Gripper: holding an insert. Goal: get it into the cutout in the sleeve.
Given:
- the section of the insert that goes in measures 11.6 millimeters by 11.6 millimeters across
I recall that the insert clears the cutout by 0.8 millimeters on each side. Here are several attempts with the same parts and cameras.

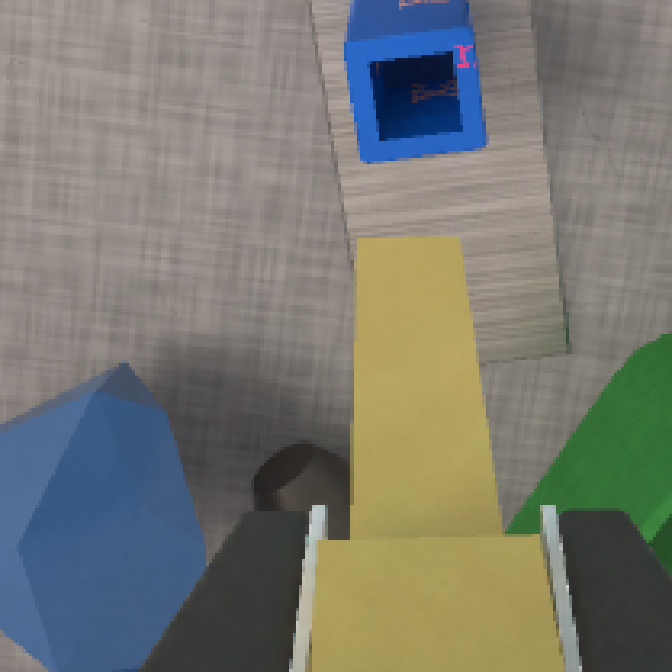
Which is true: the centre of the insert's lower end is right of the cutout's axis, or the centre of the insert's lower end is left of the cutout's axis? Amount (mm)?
left, 1.0 mm
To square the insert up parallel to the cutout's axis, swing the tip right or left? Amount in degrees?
right, 2°
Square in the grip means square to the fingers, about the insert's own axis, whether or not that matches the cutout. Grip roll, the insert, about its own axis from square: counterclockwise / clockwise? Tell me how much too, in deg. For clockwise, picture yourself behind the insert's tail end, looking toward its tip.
0°
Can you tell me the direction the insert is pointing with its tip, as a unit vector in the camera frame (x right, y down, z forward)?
[-0.02, -0.32, 0.95]

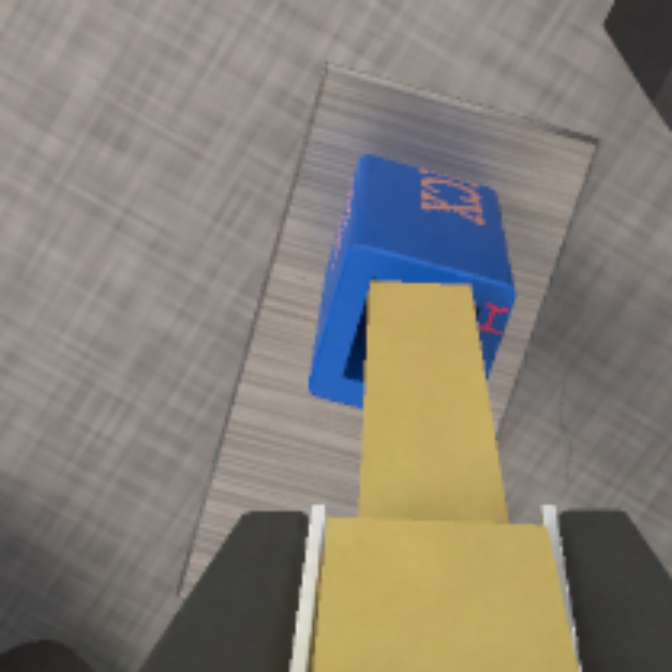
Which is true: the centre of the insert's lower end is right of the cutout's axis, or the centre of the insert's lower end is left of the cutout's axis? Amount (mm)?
right, 0.8 mm
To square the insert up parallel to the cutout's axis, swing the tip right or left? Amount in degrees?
right, 1°
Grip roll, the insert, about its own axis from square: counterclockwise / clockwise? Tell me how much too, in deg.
clockwise, 4°
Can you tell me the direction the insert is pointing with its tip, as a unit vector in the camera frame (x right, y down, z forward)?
[0.00, -0.21, 0.98]

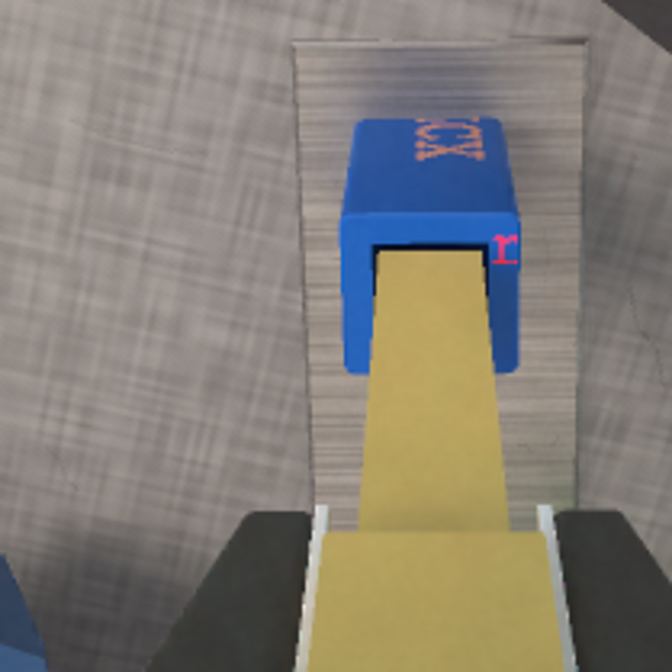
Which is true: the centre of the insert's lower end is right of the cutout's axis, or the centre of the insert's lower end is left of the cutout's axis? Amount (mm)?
0.0 mm
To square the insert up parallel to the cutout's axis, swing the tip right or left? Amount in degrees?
0°
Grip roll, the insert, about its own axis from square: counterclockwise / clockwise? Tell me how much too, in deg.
0°
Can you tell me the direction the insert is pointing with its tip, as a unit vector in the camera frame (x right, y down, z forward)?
[0.02, -0.29, 0.96]

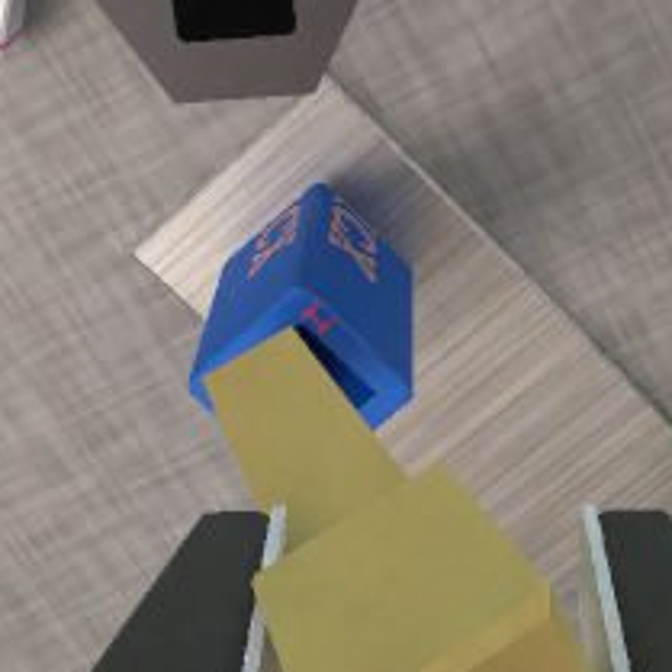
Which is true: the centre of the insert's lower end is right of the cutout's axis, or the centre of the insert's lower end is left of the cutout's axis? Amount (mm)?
left, 3.5 mm
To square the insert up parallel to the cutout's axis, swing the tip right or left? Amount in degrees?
right, 13°
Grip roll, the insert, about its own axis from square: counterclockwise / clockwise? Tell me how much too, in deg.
counterclockwise, 26°
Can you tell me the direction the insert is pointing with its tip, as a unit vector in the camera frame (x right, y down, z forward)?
[-0.26, -0.06, 0.96]

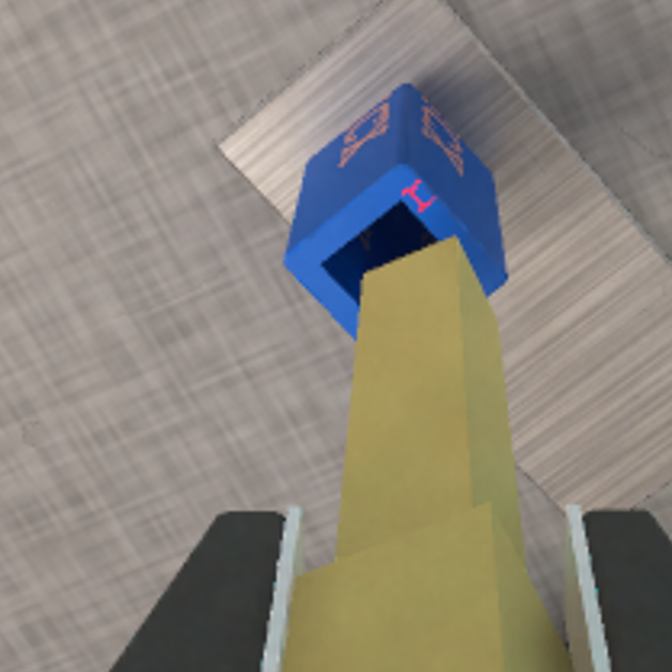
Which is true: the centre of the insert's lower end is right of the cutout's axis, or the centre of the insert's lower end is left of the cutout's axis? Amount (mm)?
right, 4.2 mm
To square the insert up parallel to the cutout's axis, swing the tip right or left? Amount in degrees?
0°
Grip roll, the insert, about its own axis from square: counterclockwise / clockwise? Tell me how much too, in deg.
counterclockwise, 24°
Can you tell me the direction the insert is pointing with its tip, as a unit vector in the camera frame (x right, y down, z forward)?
[0.02, -0.29, 0.96]

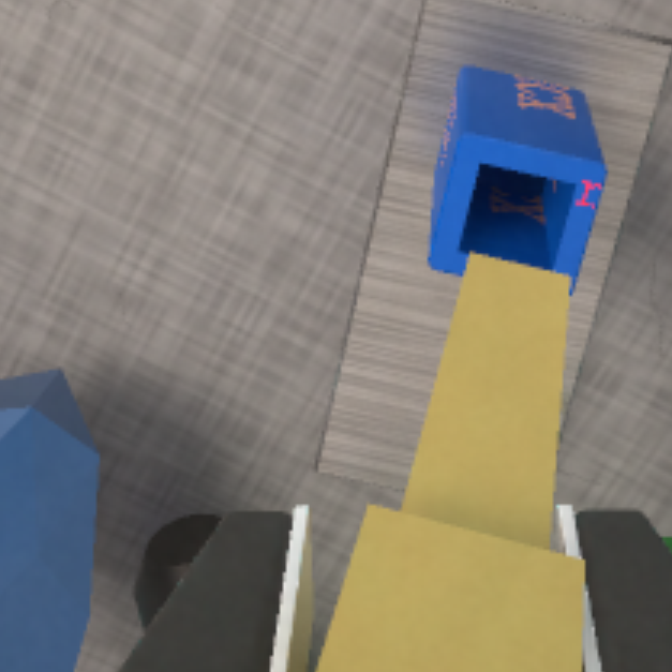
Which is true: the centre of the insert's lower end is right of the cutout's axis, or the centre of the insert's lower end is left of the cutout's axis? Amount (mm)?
left, 1.7 mm
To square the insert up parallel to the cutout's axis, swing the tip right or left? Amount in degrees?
left, 6°
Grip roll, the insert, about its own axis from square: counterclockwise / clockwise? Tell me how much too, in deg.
clockwise, 12°
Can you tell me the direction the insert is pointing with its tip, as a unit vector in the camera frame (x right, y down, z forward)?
[0.16, -0.26, 0.95]

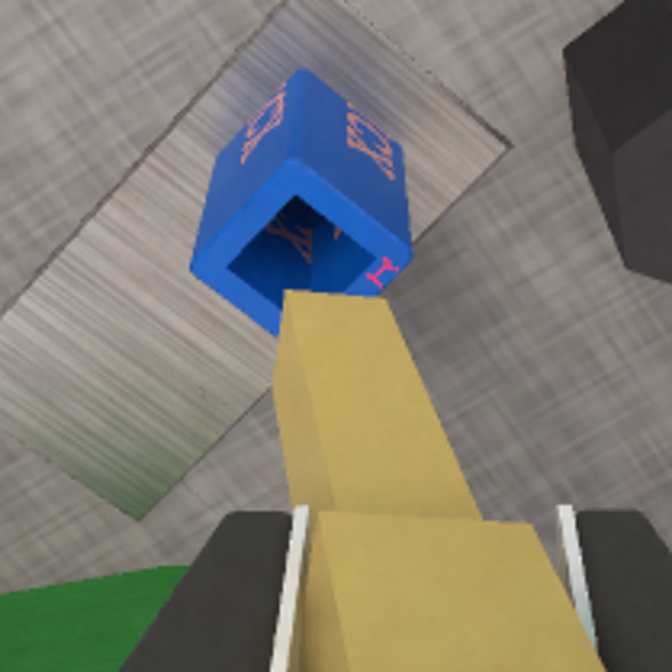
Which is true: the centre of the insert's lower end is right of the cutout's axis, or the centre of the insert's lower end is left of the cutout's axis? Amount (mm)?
right, 3.7 mm
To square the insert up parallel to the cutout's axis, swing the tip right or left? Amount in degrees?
right, 7°
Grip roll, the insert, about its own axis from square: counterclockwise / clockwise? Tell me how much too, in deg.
clockwise, 10°
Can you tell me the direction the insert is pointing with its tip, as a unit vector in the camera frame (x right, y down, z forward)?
[-0.16, -0.18, 0.97]

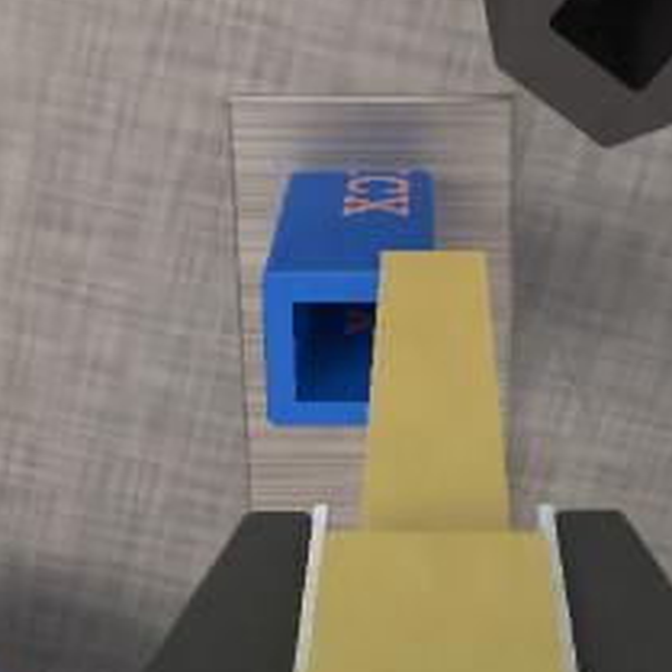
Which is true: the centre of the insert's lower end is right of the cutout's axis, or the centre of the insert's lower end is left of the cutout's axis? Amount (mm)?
right, 9.5 mm
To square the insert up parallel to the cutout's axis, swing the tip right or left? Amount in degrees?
0°
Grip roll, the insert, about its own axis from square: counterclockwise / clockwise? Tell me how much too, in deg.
0°
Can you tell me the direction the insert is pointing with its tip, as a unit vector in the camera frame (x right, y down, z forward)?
[0.02, -0.29, 0.96]
